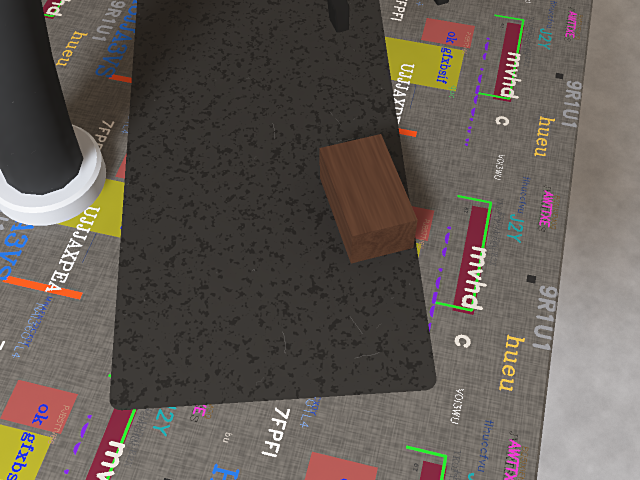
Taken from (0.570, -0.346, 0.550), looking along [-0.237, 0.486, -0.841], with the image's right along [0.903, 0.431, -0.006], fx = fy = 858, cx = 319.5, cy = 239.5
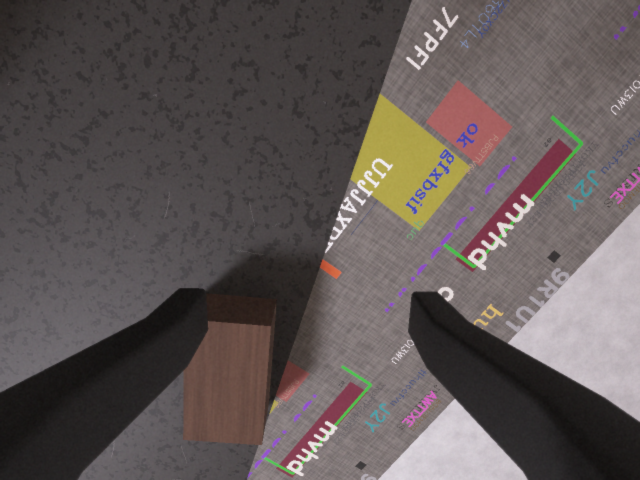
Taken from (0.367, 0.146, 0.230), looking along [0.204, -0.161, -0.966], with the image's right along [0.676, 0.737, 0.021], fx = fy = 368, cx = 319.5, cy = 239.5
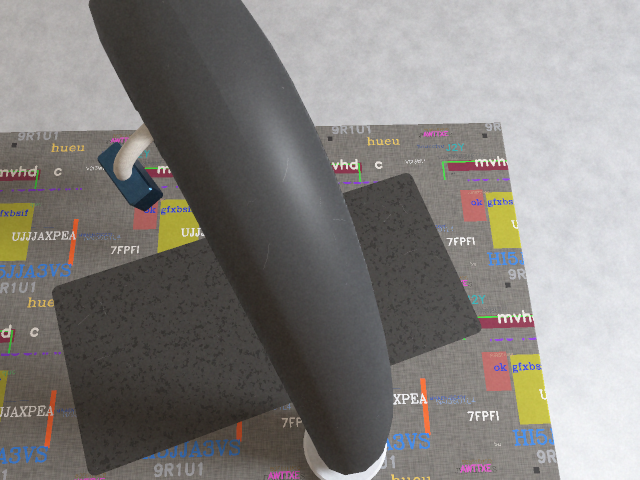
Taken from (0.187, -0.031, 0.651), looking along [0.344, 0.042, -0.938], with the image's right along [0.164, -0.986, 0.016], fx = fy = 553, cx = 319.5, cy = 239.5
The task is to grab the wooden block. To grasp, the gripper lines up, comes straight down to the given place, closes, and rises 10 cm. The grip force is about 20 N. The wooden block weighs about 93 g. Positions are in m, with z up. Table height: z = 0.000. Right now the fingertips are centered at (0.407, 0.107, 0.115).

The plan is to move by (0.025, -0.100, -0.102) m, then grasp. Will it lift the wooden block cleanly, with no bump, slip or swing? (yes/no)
yes

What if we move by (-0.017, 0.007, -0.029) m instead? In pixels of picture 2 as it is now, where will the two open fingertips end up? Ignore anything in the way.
(208, 240) and (378, 243)

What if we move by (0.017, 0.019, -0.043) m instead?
(290, 267) and (441, 269)

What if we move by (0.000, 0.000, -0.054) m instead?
(238, 261) and (381, 263)

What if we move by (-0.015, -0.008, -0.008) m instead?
(166, 286) and (360, 289)
